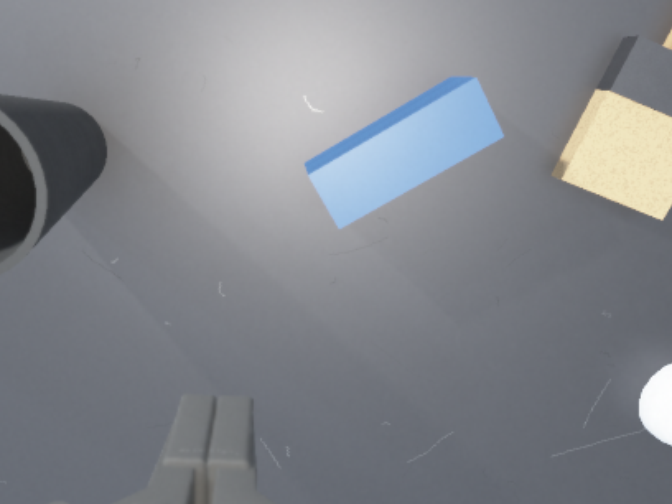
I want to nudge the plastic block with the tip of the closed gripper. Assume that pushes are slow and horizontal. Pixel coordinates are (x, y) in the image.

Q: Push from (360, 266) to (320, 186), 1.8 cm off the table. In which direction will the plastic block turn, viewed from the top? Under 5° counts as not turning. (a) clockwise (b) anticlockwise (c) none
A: a
